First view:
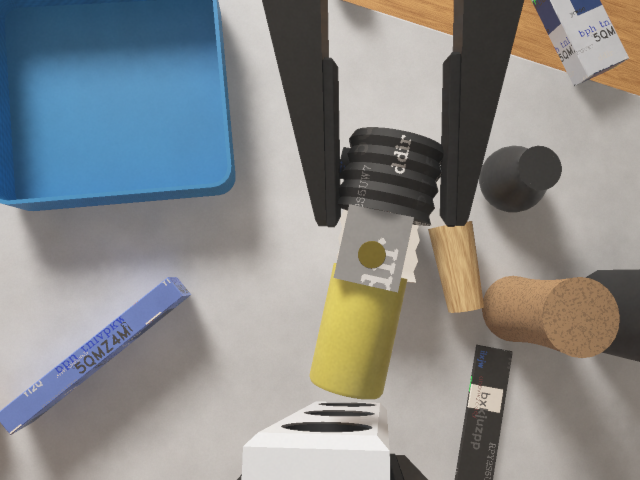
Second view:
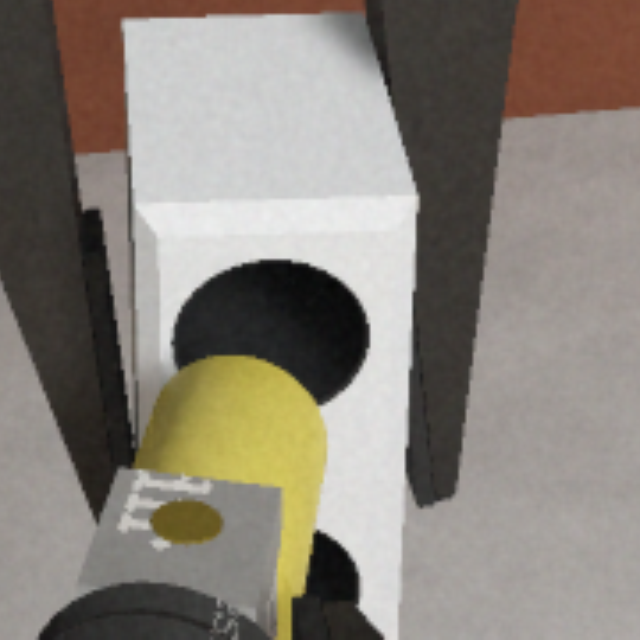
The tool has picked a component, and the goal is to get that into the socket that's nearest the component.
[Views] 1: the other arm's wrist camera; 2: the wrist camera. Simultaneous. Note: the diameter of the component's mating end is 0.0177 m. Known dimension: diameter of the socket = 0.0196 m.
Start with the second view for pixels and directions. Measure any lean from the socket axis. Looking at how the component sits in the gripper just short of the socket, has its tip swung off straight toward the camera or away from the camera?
Its tip has swung 12° away from the camera.

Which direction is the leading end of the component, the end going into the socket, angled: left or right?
right

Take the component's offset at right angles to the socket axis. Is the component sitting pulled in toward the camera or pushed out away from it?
Pushed out away from the camera, 4 mm.

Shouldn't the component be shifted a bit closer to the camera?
Yes

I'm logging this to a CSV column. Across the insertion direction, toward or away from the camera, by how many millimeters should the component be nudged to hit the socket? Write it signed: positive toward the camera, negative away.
4

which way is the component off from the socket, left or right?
left

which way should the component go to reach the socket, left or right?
right

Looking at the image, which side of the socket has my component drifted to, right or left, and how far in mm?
Left, 4 mm
